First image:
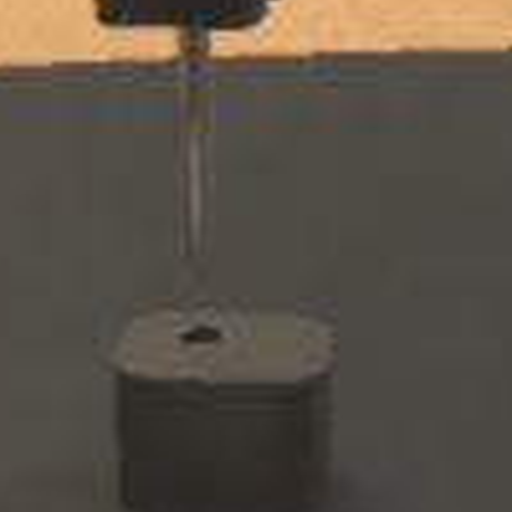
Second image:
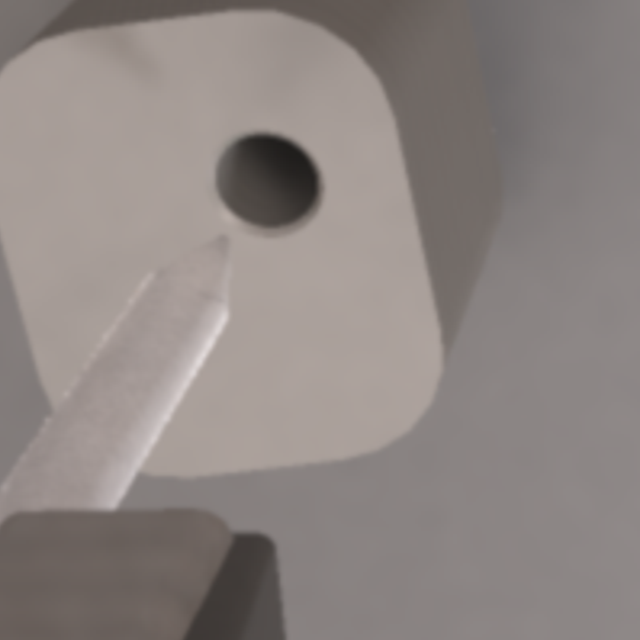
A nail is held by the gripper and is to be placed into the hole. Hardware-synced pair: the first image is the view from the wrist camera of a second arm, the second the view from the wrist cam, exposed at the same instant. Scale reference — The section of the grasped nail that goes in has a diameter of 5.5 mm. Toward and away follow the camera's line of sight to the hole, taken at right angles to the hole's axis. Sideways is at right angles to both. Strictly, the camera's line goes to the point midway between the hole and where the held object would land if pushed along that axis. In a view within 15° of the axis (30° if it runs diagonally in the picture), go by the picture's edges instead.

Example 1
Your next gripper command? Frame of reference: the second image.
It's lined up and straight, so guide it straight in.
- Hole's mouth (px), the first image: (199,333)
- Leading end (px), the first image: (196,282)
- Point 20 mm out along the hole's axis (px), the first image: (197,219)
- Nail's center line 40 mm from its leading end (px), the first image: (193,44)
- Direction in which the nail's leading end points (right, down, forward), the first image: [0.00, 0.92, 0.39]
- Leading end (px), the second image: (223,240)
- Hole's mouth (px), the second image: (264,184)
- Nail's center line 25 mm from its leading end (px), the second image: (81,462)
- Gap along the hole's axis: 9.0 mm
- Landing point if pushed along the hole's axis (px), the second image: (263,179)
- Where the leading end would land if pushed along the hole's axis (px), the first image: (197,333)
